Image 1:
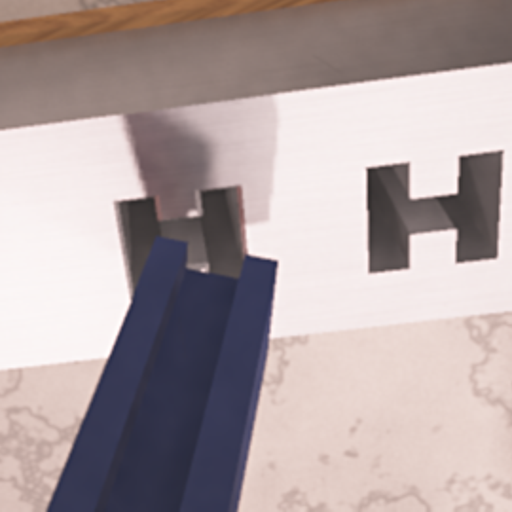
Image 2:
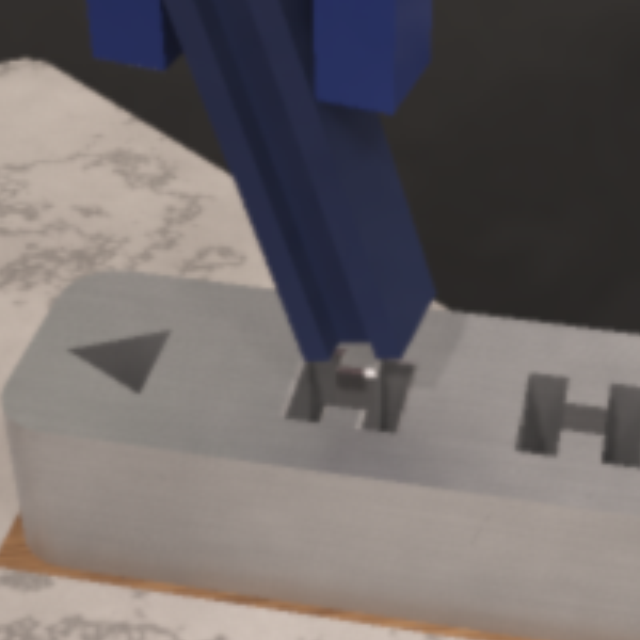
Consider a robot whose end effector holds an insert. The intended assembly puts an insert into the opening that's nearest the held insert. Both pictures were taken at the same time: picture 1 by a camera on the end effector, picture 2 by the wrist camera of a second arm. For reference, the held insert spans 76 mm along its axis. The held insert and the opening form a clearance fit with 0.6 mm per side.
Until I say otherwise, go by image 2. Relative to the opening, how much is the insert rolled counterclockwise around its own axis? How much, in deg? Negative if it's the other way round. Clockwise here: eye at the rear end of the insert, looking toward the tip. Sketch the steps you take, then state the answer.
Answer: Across its tip, its midline runs from (329, 333) to (416, 330)
Matched to the opening, that would run from (327, 337) to (417, 325)
So it's rolled about 9° clockwise
So: -9

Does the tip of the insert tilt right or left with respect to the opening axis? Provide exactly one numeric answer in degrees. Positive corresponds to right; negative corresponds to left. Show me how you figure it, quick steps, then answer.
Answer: Tip at (372, 331)
50 mm back along its center line: (277, 63)
If it were straight, that would be at (377, 61)
The difference has a component of 100.5 px left
At about 6.73 px/mm, that's 100.5 / 6.73 = 14.9 mm
Its rear end leans asin(14.9 / 50) = 17° that way, so its tip points right
So: 17

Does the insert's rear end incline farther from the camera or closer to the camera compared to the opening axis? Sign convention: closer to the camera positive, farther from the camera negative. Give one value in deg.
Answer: -4

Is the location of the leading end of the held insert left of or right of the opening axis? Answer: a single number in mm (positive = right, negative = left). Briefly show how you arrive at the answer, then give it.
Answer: Tip at (372, 331), opening at (350, 387)
Gap along the axis ≈ 12.3 mm
Pushed straight in, it lands at (371, 389)
Its miss has a component of 20.4 px right
Scale that way ≈ 5.81 px/mm
Offset = 20.4 / 5.81 = 3.5 mm
So: 3.5

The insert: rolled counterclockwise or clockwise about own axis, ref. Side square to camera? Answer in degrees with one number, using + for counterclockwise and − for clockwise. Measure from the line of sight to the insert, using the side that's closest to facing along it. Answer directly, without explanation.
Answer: -31

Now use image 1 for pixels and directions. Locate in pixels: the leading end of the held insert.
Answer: (214, 291)

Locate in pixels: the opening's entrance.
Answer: (183, 244)

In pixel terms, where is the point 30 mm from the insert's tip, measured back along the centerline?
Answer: (167, 454)

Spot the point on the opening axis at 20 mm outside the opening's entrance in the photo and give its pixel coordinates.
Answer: (196, 331)

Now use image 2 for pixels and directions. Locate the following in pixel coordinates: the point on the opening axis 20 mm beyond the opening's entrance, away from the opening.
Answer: (351, 293)

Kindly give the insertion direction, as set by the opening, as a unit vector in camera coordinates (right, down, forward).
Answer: [-0.02, 0.78, 0.63]

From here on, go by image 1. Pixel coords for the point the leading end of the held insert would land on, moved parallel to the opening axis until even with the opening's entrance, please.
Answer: (205, 240)

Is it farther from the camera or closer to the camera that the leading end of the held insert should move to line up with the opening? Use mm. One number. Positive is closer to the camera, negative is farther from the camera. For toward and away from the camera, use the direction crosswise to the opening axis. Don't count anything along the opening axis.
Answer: -0.2
